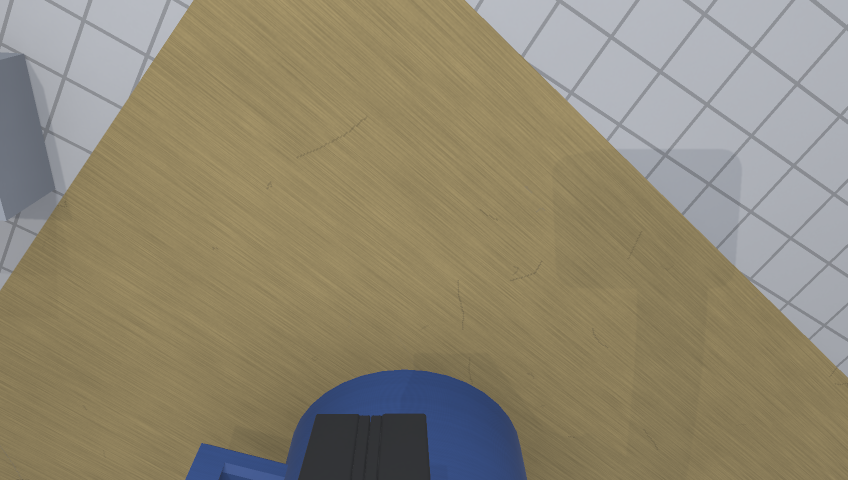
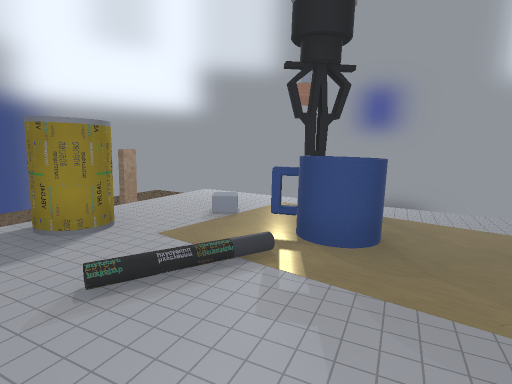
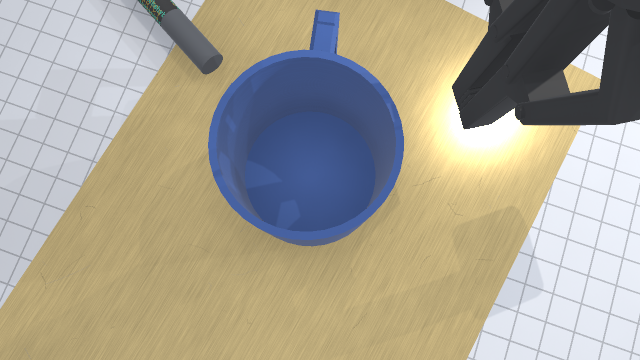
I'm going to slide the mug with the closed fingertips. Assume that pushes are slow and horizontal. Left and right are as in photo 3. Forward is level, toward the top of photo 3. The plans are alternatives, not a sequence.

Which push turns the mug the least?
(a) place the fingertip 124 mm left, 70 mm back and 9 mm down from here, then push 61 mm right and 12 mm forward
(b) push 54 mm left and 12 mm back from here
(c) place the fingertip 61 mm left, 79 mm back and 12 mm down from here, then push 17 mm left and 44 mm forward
(b)

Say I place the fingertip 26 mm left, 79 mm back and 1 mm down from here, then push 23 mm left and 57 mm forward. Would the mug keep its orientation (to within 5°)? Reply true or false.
false

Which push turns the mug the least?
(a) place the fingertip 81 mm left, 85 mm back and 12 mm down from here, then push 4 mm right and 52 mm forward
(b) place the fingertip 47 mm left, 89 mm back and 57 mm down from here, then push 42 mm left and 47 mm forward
(a)

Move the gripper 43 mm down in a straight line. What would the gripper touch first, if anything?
Nothing

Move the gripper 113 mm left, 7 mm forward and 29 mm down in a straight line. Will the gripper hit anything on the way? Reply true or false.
true
